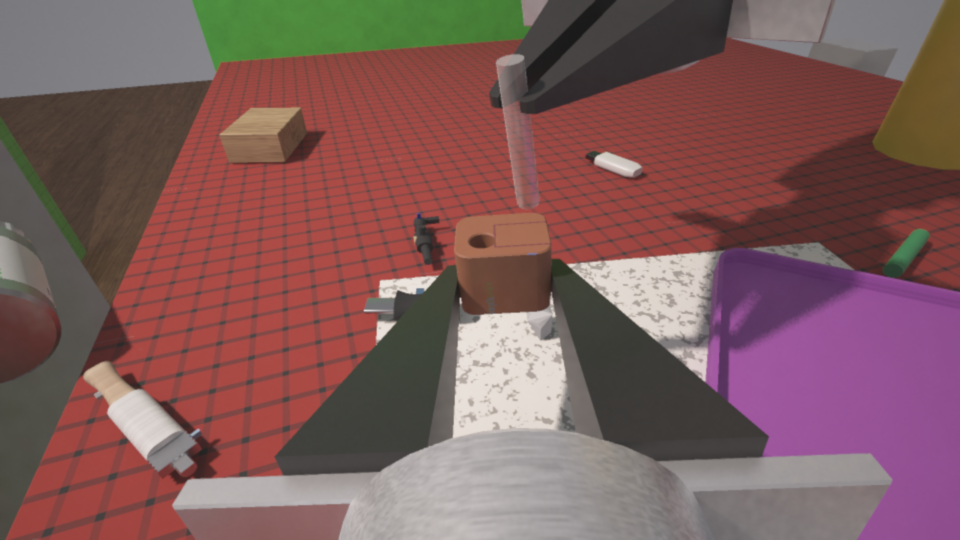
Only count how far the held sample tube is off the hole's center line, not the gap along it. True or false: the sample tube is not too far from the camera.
False
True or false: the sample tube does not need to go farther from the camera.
True
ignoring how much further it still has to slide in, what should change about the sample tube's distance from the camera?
make it closer
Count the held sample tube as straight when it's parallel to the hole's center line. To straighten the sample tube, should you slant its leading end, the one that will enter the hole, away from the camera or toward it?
toward
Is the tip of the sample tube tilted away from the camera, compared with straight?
Yes
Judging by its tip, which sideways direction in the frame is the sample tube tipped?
Right
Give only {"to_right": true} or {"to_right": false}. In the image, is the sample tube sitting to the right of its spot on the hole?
{"to_right": true}
